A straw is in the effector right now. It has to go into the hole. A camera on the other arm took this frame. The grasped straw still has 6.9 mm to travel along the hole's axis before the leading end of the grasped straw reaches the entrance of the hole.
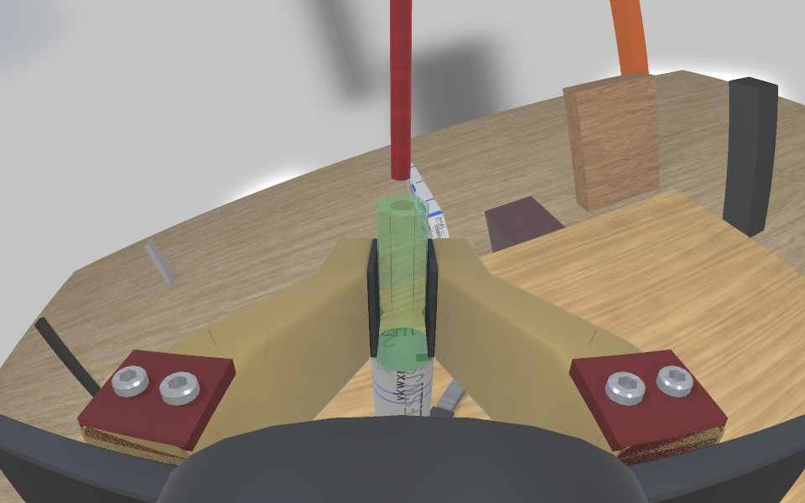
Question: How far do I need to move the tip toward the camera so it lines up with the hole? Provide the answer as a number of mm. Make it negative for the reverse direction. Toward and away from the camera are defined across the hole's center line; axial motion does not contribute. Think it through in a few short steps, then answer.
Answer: Tip at (400, 177), hole at (402, 205)
Gap along the axis ≈ 6.9 mm
Pushed straight in, it lands at (400, 204)
Its miss has a component of 0.5 px away from the camera
Scale that way ≈ 1.74 px/mm
Offset = 0.5 / 1.74 = 0.3 mm
So: 0.3

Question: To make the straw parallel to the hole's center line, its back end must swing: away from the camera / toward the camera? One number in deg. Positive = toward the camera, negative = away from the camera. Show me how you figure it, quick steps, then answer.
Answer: If it were straight, the straw would be seen about 70° from end-on
It's seen about 70° from end-on
Its back end leans 70 - 70 = 0°
So: 0

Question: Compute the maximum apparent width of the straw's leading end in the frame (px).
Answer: 20 px

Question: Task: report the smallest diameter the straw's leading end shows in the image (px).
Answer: 7 px

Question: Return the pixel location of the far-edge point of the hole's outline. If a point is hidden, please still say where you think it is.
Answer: (402, 200)

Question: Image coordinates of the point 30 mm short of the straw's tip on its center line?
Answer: (400, 42)

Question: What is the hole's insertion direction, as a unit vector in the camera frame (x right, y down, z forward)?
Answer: [0.00, 0.86, 0.50]

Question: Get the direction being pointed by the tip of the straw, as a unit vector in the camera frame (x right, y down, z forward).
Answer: [0.00, 0.86, 0.51]
